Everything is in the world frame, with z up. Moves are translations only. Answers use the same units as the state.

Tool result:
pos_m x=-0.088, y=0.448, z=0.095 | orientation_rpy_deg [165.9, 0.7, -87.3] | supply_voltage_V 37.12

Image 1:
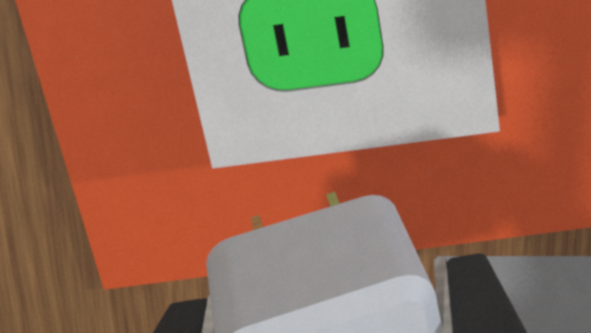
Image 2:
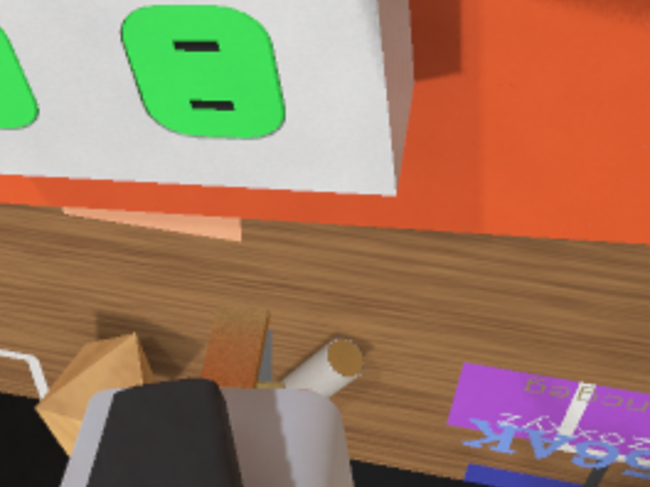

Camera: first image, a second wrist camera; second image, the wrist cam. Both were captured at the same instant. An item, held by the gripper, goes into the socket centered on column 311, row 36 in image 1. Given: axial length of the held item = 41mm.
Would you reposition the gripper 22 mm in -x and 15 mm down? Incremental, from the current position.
x=-0.022, y=0.000, z=-0.015
